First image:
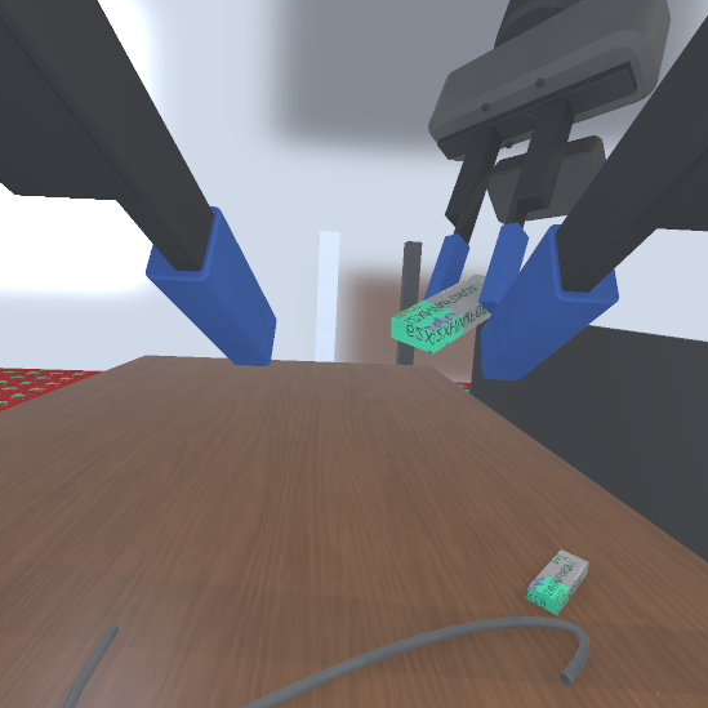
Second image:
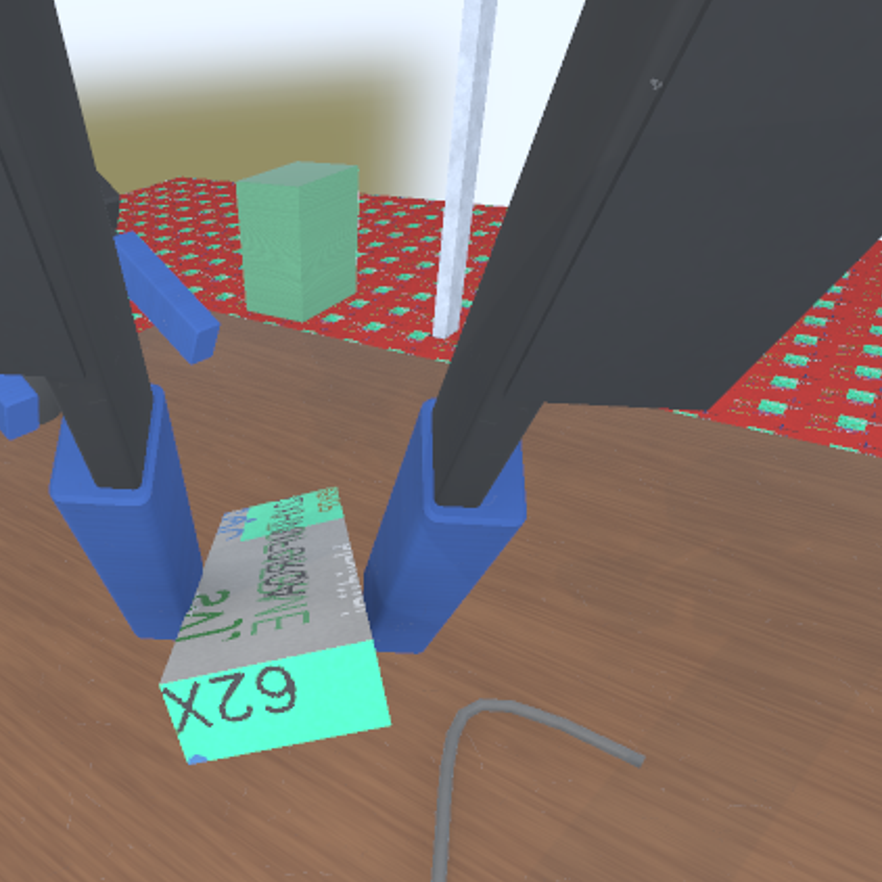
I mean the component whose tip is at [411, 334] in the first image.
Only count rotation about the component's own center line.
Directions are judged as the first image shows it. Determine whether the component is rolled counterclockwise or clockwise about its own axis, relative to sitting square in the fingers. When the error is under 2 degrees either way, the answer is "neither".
clockwise
